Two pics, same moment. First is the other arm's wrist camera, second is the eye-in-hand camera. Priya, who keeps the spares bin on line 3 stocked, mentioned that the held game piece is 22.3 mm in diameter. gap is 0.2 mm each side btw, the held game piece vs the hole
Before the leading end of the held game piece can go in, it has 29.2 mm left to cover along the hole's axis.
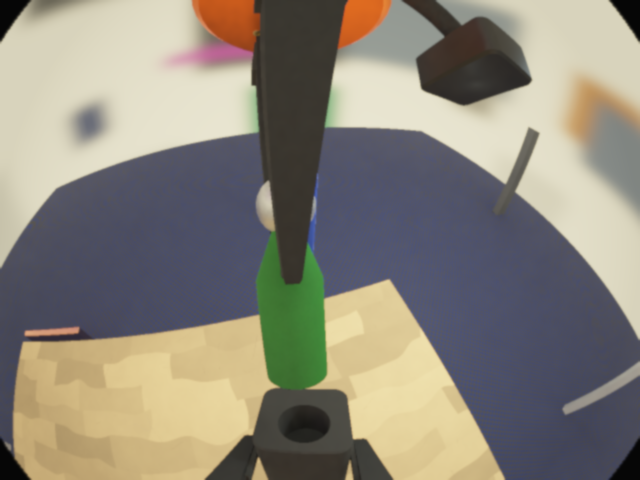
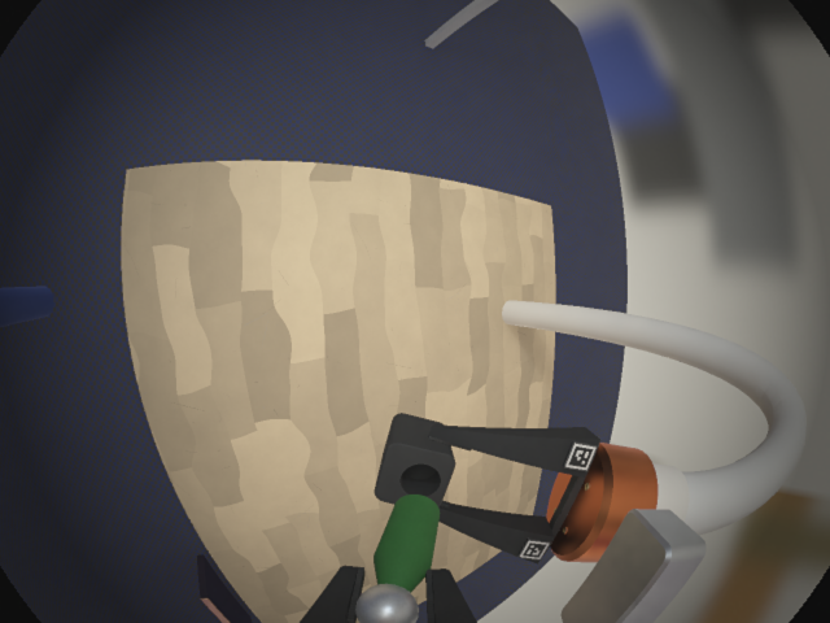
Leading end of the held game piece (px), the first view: [297, 373]
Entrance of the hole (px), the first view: [304, 422]
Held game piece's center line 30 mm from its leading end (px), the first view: [290, 297]
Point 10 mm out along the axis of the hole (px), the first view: [303, 409]
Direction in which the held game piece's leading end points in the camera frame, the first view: [0.05, 1.00, 0.00]
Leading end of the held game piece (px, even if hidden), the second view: [416, 512]
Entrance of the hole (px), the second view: [420, 481]
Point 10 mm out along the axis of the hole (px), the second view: [420, 490]
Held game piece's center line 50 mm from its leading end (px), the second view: [394, 588]
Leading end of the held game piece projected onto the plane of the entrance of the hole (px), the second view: [416, 482]
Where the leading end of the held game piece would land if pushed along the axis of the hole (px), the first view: [300, 419]
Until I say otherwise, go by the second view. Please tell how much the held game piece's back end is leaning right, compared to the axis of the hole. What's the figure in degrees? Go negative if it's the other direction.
-9
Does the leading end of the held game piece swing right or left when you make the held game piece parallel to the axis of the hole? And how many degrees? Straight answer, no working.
Left, 9 deg
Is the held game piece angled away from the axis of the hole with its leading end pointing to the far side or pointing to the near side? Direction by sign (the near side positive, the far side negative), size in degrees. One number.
0
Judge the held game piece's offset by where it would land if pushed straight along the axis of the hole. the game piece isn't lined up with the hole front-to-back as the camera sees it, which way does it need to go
forward, toward the camera
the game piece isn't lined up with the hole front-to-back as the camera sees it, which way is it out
back, away from the camera
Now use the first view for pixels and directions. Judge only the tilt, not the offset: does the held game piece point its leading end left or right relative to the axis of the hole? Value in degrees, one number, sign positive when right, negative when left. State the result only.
2
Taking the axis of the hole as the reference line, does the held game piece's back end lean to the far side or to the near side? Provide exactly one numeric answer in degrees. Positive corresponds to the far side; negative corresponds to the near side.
9
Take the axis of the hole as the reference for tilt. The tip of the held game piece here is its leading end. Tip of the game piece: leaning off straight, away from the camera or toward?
Toward
